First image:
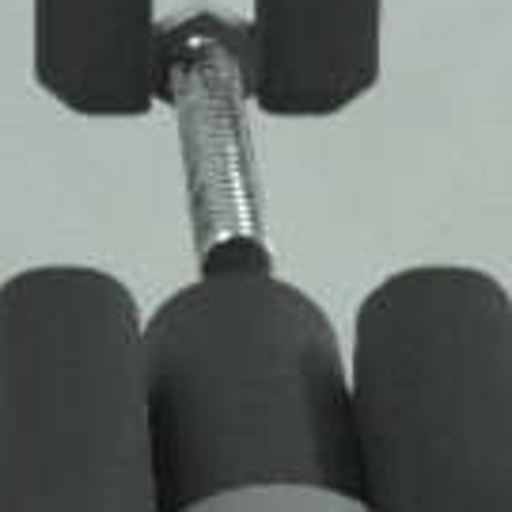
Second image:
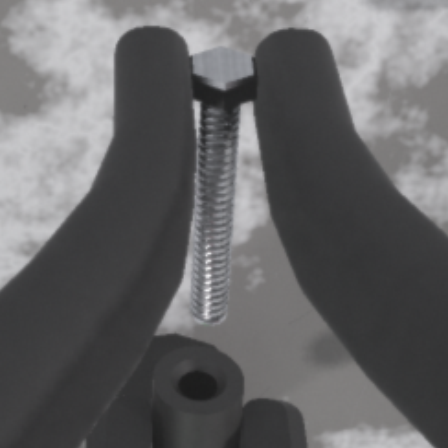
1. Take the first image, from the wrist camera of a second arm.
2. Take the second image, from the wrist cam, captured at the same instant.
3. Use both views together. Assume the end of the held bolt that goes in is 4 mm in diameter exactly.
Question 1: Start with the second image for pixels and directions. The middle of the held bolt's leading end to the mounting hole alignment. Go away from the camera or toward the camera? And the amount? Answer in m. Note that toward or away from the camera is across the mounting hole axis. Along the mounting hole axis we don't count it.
Away, 0.0004 m
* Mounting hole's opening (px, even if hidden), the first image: (237, 366)
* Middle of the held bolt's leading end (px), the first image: (235, 267)
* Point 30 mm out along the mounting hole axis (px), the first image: (202, 120)
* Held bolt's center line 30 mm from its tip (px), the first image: (202, 54)
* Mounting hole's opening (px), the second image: (198, 379)
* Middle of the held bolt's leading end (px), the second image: (208, 313)
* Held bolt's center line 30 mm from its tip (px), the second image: (222, 69)
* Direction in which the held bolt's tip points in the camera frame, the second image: [0.00, 0.86, 0.51]
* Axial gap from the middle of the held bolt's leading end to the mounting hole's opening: 0.0099 m
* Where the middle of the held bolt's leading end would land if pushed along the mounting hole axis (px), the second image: (204, 382)
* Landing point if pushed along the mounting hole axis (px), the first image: (249, 359)
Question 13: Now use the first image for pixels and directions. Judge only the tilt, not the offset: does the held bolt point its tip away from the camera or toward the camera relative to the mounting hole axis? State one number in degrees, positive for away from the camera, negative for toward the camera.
-0.6
